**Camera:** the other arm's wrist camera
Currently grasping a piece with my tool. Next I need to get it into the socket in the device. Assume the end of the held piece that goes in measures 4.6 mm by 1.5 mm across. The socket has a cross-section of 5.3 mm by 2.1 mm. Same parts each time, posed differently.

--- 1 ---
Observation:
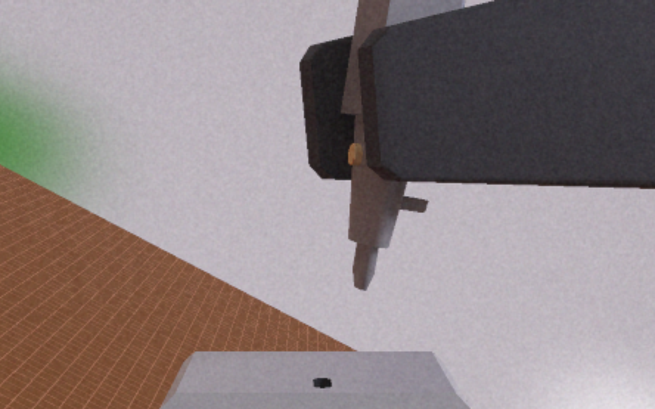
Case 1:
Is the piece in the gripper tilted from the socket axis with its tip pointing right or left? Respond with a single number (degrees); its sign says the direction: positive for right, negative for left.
-9
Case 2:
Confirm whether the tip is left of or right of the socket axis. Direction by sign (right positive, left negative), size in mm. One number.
4.2
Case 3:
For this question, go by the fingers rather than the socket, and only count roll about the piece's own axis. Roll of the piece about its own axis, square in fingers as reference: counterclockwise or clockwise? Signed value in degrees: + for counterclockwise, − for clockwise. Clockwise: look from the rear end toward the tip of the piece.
-6
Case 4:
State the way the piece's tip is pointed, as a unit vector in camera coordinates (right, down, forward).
[-0.15, 0.95, 0.25]
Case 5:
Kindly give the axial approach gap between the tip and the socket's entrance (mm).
10.7

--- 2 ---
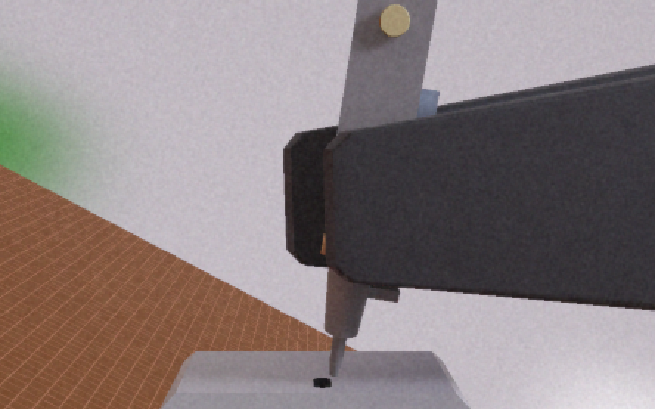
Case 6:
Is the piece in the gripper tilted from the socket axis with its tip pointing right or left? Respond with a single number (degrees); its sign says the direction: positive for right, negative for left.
-9
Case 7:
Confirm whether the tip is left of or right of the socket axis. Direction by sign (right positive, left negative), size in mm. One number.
1.3
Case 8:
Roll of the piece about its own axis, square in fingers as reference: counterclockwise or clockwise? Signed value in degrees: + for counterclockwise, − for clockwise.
-18
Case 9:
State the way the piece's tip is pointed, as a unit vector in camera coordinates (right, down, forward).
[-0.15, 0.94, 0.31]
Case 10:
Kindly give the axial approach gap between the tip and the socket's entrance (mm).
1.1

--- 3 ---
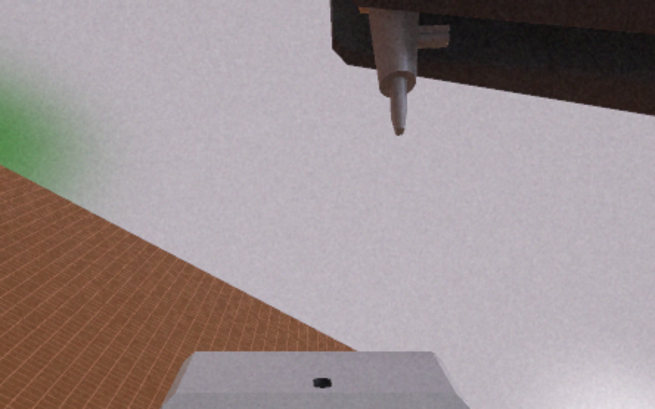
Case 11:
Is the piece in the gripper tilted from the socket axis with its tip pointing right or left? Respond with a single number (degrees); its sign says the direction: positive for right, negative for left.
4
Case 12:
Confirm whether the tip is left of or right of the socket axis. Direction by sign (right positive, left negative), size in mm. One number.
8.3
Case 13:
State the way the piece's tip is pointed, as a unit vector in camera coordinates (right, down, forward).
[0.05, 1.00, -0.03]
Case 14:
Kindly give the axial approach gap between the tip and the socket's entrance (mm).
27.8

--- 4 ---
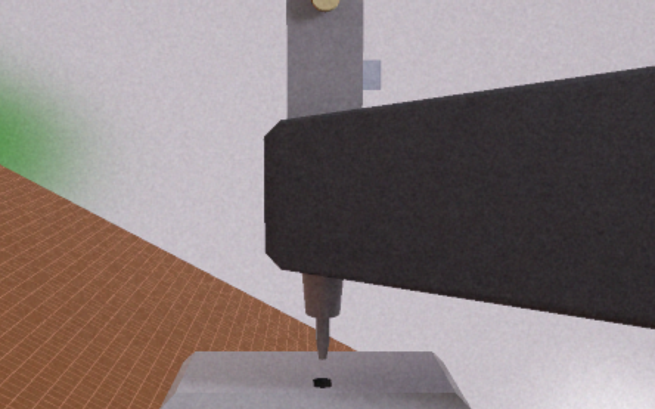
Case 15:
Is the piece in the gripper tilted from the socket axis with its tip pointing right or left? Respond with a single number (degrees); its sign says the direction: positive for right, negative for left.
0
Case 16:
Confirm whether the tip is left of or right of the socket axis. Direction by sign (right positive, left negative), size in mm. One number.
0.0
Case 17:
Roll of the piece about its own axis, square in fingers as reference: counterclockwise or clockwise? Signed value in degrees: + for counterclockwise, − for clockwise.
0
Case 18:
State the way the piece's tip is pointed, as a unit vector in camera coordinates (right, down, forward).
[0.00, 0.96, 0.27]
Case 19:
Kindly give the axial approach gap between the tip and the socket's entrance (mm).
3.0

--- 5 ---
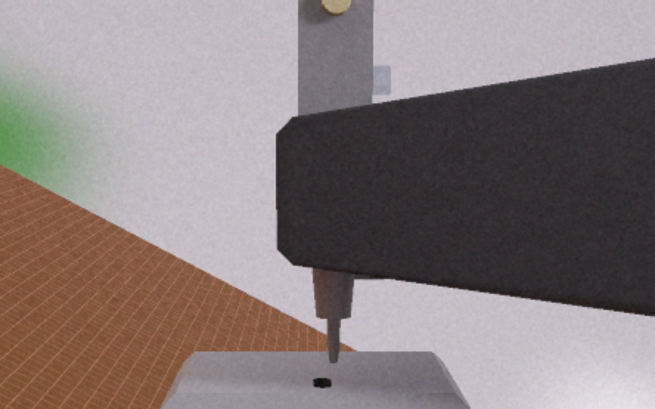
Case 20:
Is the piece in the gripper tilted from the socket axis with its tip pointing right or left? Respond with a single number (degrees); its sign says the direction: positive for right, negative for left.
0
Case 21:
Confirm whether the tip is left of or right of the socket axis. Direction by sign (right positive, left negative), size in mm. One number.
1.2
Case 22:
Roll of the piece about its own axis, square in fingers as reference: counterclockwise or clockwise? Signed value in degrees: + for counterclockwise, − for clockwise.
0
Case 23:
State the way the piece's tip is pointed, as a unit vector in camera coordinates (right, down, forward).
[0.00, 0.98, 0.18]
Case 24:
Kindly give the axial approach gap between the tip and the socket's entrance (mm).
2.5

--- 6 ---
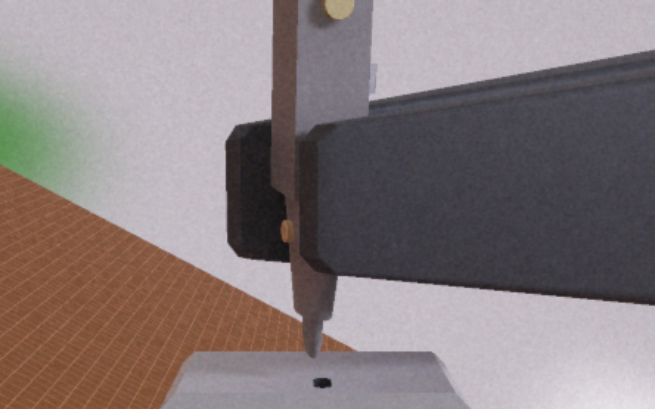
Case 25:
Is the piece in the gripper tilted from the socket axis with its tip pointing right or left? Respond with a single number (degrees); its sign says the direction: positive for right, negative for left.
-1
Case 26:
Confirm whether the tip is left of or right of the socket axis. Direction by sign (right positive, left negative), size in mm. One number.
-1.3
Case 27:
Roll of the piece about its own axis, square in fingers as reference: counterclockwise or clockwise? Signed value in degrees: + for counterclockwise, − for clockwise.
-18
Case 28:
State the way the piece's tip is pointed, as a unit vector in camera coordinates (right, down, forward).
[-0.02, 0.93, 0.37]
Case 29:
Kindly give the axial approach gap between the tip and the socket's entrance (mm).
2.9

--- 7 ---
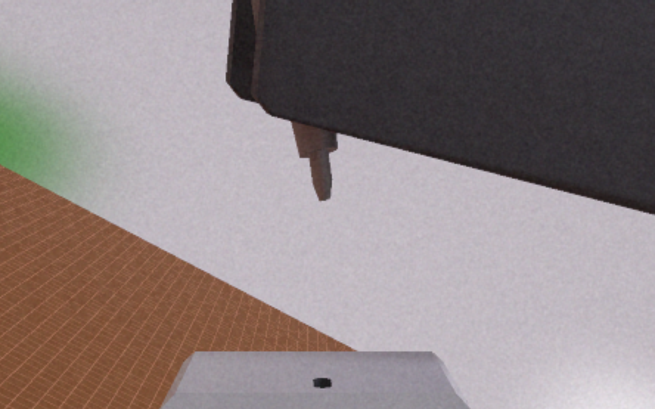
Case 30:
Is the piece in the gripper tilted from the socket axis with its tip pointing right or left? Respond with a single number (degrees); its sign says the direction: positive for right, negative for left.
8
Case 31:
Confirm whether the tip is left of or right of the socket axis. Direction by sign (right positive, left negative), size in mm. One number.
0.2
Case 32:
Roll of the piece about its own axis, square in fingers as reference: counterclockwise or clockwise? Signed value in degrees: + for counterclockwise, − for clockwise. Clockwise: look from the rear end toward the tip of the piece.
2
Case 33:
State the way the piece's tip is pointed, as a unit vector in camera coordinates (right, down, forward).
[0.15, 0.98, 0.15]
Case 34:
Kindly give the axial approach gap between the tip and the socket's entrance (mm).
20.5

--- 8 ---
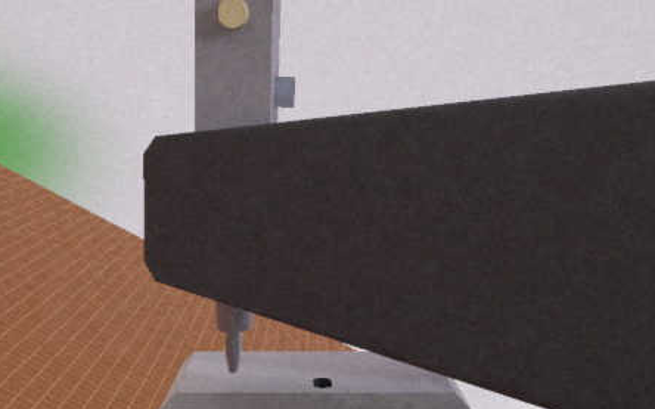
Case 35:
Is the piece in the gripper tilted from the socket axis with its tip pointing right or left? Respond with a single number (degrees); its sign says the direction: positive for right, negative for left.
-2
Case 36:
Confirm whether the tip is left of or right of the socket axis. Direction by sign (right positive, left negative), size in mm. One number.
-10.2
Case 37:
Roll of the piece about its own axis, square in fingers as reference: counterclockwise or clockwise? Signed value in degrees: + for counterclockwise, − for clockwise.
19
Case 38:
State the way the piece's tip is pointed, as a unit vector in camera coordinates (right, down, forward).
[-0.03, 0.95, 0.30]
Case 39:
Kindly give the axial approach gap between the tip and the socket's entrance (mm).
1.4
